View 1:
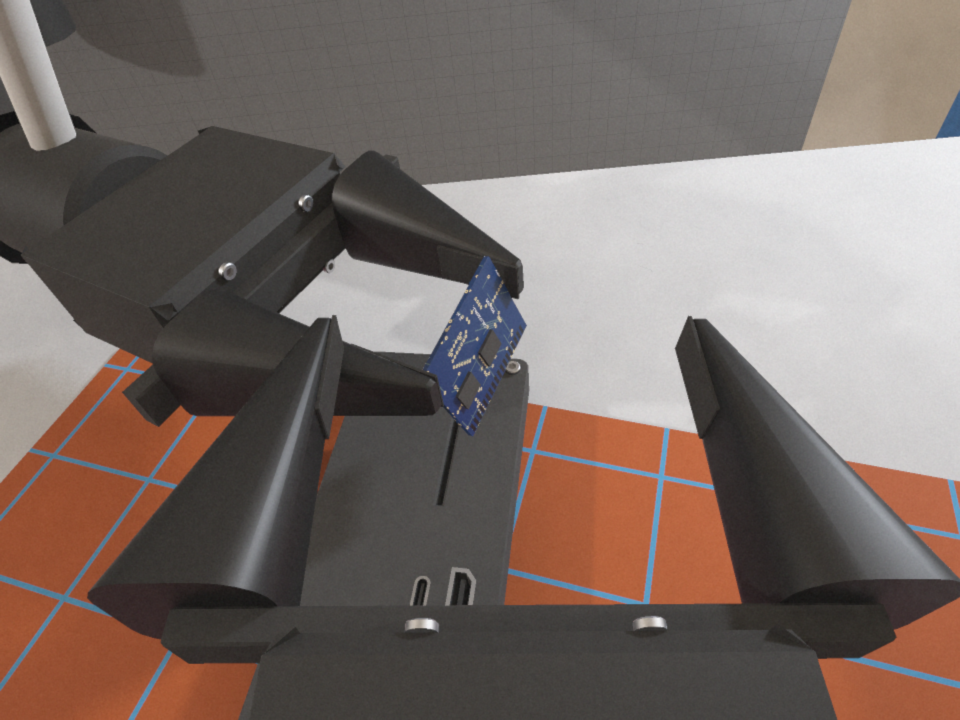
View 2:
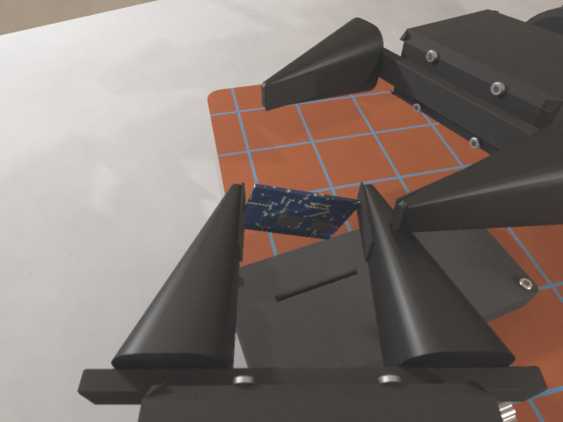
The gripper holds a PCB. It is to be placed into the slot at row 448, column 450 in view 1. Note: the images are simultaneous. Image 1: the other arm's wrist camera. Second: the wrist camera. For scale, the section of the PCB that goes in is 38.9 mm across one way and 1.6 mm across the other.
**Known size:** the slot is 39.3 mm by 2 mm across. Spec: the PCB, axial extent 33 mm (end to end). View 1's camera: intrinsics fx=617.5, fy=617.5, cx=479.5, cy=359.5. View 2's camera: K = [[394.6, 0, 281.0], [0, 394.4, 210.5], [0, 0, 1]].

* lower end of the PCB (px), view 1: [498, 378]
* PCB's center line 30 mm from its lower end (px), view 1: [459, 321]
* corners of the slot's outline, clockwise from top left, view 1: [457, 399], [463, 400], [442, 504], [435, 503]
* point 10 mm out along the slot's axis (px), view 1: [446, 430]
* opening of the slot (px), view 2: [318, 284]
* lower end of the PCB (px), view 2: [284, 232]
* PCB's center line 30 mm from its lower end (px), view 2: [307, 197]
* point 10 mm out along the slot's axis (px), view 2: [320, 273]
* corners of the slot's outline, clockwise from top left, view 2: [276, 297], [356, 269], [358, 272], [278, 301]
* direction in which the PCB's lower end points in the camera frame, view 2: [-0.26, 0.46, 0.85]
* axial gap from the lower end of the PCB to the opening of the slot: 24 mm
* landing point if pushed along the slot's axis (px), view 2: [283, 263]
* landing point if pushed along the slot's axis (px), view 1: [503, 425]
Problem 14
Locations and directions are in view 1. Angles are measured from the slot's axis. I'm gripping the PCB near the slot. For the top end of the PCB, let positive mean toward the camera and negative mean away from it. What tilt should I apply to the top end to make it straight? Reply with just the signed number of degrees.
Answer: -5
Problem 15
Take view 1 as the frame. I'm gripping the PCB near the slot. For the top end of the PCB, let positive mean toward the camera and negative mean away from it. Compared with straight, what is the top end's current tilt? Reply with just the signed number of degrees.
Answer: 5
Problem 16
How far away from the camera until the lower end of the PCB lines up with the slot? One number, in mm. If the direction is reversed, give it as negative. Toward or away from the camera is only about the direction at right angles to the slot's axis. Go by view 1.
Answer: -6
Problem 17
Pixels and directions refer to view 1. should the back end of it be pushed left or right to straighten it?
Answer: right
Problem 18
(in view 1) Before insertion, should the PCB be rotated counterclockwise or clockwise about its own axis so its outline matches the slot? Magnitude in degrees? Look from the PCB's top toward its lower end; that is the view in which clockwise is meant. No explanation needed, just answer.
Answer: counterclockwise, 21°
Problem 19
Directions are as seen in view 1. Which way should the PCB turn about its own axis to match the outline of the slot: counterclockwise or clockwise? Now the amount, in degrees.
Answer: counterclockwise, 21°
